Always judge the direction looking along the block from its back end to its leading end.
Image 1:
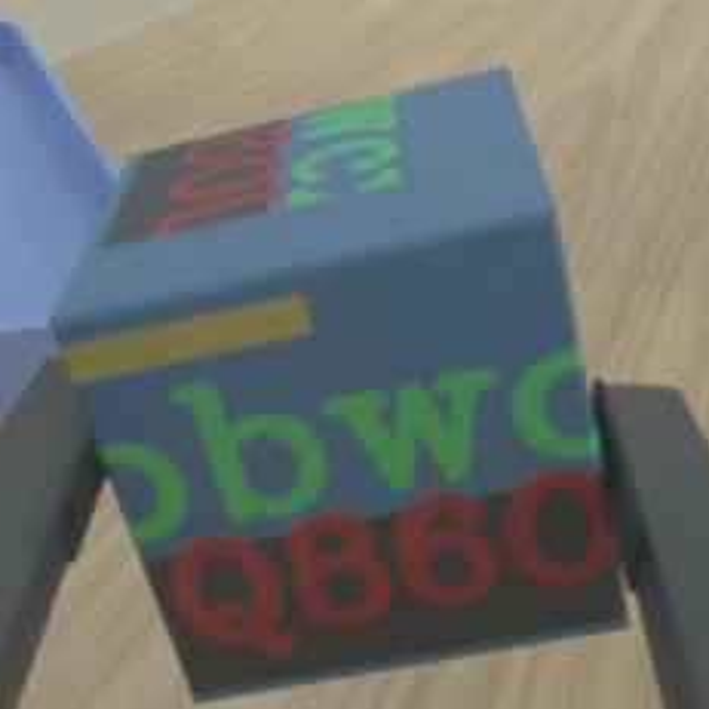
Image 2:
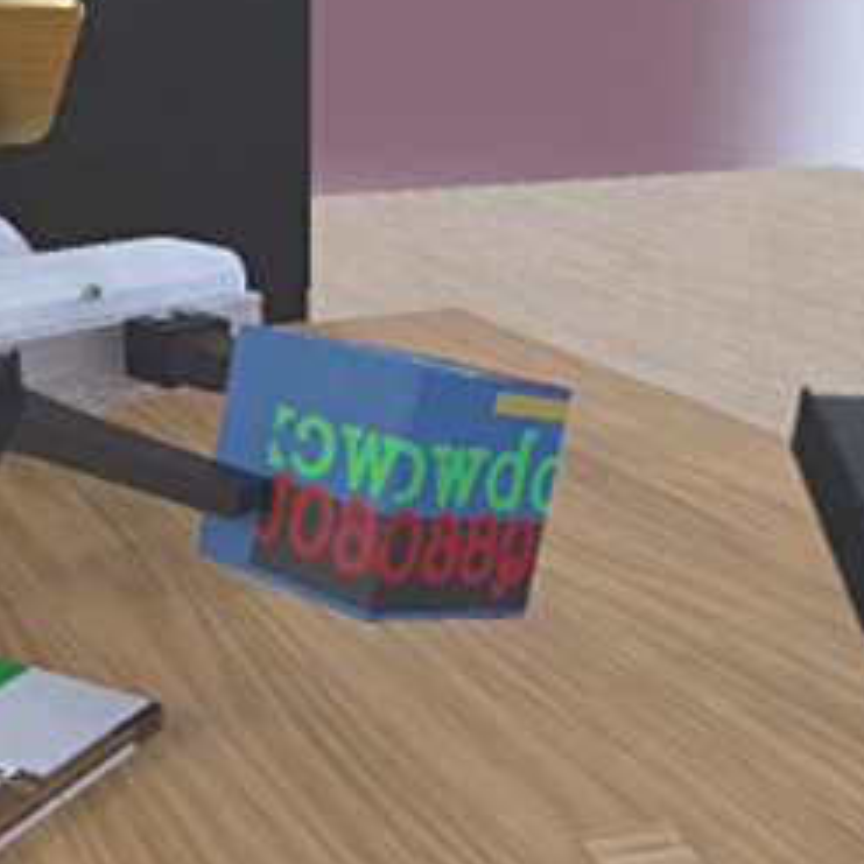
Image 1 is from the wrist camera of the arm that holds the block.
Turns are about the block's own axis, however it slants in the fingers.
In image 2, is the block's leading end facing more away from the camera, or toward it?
Toward
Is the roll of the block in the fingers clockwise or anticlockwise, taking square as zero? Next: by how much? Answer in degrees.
Anticlockwise, 16 degrees
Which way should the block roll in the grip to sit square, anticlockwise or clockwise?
Clockwise
